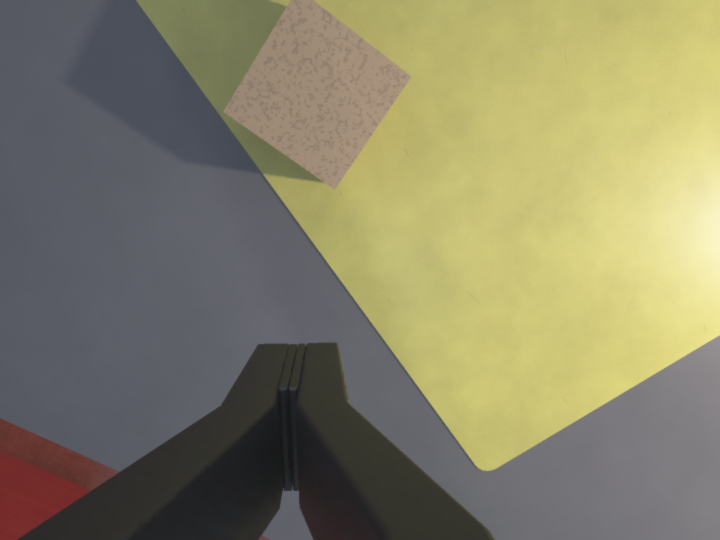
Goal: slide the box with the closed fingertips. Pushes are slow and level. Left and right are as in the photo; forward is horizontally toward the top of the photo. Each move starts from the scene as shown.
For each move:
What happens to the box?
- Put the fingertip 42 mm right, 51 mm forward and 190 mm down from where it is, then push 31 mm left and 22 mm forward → It slides along with almost no turn.
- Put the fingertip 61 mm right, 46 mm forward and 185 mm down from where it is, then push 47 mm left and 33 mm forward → It slides, and turns counterclockwise by about 15° (seen from above).
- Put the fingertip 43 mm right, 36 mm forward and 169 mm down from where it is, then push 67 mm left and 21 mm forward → It slides, and turns clockwise by about 45° (seen from above).
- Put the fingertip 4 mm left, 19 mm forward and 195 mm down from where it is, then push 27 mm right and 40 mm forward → It slides, and turns counterclockwise by about 40° (seen from above).
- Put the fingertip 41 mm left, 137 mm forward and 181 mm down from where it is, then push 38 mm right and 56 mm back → It slides along with almost no turn.
